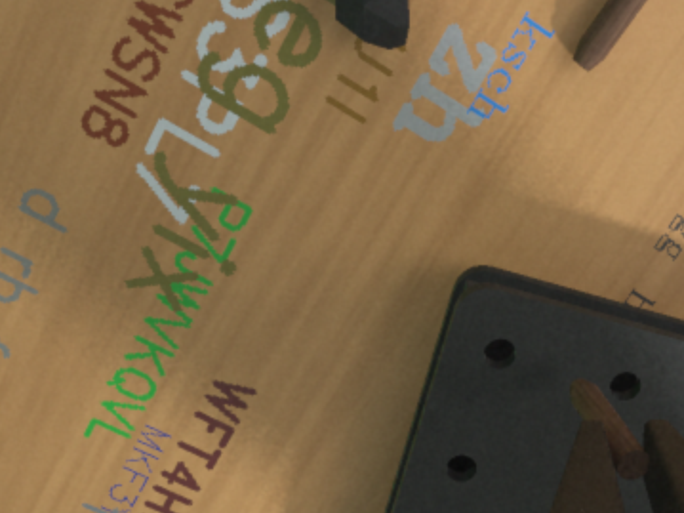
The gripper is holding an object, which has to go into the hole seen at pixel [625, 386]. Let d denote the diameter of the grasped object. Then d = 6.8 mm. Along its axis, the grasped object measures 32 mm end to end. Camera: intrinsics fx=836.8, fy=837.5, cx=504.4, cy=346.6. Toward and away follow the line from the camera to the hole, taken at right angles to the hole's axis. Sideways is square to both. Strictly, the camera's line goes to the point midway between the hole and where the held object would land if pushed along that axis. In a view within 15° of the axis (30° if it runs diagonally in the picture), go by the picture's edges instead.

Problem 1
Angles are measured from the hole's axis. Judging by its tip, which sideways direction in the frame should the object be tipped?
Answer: Right

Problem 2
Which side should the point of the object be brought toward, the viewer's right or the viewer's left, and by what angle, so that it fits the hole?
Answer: The viewer's right, 7°

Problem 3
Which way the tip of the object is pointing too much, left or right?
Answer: It points too much to the left.

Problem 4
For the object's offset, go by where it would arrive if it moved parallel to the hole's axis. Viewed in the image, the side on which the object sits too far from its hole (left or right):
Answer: Left

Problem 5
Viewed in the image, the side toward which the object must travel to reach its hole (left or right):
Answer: Right

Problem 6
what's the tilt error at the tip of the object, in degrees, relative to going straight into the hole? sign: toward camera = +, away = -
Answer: +7°

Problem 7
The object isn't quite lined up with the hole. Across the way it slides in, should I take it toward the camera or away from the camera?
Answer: away

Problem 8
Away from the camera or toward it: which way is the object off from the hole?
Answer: toward

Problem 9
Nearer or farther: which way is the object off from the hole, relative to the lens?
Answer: Nearer
